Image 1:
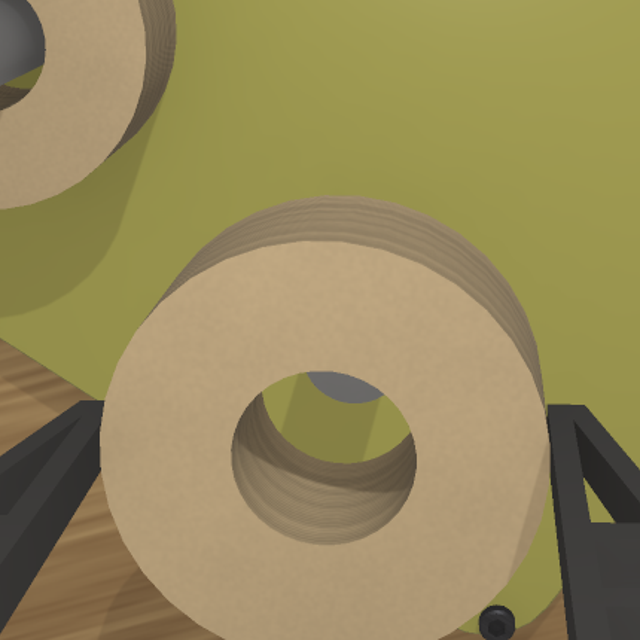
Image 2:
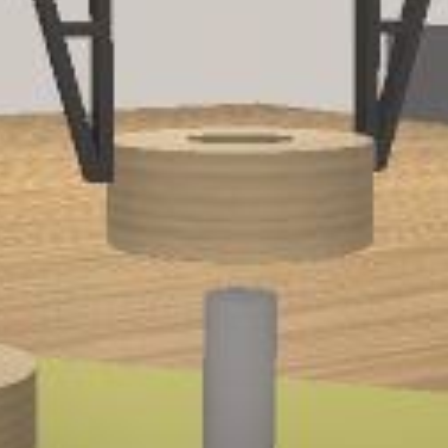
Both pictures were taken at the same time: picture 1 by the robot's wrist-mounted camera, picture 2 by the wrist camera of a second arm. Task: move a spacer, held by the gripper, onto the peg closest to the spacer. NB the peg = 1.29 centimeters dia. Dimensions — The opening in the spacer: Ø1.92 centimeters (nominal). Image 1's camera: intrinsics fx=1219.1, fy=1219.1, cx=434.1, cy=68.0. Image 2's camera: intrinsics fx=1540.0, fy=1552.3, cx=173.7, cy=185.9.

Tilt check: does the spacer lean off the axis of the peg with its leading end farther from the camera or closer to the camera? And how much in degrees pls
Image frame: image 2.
1 deg closer

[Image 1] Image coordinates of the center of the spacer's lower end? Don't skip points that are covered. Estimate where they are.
[342, 386]

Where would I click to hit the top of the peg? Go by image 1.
[353, 355]

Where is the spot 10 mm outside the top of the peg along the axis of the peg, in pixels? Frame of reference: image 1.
[345, 389]

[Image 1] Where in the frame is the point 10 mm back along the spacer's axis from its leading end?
[332, 425]

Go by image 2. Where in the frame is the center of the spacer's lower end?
[239, 240]

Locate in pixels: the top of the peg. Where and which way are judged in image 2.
[240, 294]

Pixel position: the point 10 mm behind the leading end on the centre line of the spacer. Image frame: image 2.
[239, 183]

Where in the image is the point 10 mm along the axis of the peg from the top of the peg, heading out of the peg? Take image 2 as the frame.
[241, 238]

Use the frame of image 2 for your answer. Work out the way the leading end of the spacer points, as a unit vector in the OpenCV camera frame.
[0.00, 0.99, 0.12]

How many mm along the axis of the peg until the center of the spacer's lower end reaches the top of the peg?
10 mm

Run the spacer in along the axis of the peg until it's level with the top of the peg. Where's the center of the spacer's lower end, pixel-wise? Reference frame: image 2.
[238, 294]

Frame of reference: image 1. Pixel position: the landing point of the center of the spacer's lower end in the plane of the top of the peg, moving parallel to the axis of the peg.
[350, 354]
